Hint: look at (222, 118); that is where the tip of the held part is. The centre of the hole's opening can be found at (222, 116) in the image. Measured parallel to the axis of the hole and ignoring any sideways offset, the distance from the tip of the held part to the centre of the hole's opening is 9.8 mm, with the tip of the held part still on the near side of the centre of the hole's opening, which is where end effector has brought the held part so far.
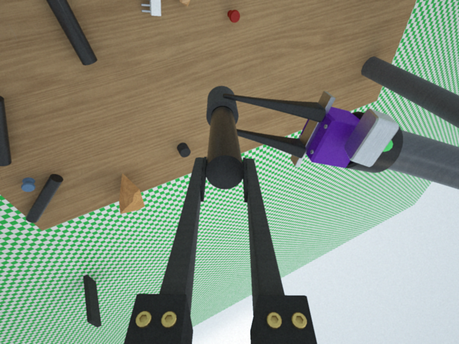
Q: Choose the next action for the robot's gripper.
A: Swing the held part's rear end 7° away from the camera, pivoting on its tip. Shift the held part 2.3 mm away from the camera. Then guide it straight in.
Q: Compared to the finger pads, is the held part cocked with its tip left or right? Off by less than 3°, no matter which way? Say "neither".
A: neither
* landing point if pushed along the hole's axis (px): (222, 114)
